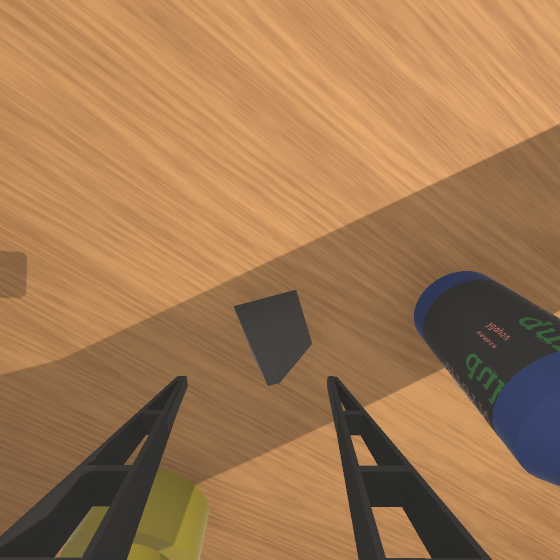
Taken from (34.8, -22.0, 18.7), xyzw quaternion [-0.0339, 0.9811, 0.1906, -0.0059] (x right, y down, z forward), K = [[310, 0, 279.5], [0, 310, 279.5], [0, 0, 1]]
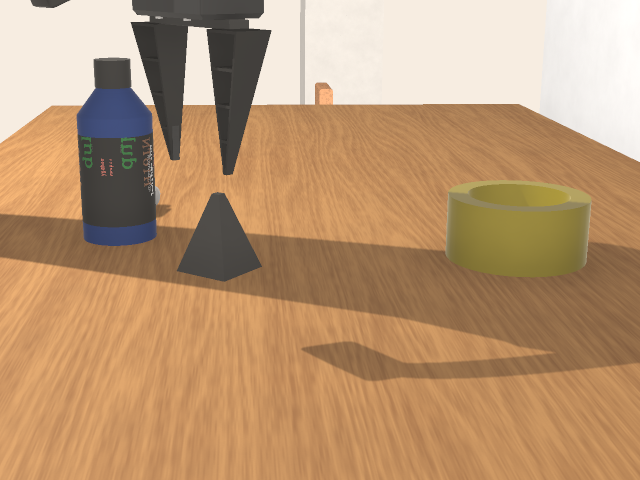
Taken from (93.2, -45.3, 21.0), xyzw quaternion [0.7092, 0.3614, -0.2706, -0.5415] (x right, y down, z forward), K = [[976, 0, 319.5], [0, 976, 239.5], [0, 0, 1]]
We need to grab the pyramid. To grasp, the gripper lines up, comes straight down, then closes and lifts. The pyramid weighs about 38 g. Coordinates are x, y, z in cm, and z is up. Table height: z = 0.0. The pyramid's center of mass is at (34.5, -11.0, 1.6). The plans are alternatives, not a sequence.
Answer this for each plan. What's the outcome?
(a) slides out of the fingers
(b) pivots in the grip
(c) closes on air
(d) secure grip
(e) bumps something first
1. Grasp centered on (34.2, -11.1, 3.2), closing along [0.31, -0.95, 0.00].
d
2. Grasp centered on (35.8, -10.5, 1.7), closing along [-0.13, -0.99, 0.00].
a
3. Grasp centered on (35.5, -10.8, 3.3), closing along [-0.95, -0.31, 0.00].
d
